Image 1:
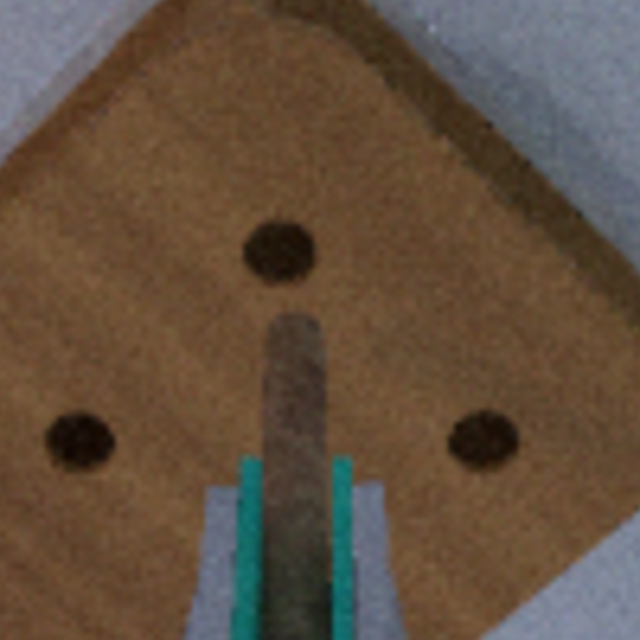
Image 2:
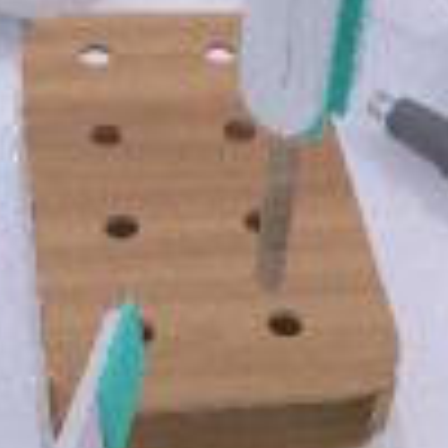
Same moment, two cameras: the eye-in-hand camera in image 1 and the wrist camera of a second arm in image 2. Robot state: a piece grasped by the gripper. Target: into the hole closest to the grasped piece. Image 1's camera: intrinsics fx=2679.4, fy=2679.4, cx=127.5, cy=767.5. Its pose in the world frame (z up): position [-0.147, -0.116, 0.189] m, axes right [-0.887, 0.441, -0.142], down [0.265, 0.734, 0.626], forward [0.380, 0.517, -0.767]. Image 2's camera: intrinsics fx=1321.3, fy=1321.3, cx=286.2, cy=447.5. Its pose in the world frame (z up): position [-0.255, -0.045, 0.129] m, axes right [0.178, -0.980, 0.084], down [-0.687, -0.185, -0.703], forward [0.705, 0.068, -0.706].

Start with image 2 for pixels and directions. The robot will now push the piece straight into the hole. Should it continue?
Not yet. Move the piece 3.7 mm right and 0.6 mm to the near side. Then push it straight in.
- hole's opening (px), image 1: [280, 254]
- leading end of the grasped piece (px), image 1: [294, 336]
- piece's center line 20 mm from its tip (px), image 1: [295, 447]
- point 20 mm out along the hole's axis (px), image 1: [276, 358]
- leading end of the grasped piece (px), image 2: [268, 281]
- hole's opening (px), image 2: [285, 322]
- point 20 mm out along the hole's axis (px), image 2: [298, 234]
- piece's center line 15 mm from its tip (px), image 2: [276, 213]
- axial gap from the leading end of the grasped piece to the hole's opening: 8.4 mm
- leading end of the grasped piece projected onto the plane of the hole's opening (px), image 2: [263, 316]
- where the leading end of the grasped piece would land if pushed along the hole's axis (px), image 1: [295, 293]
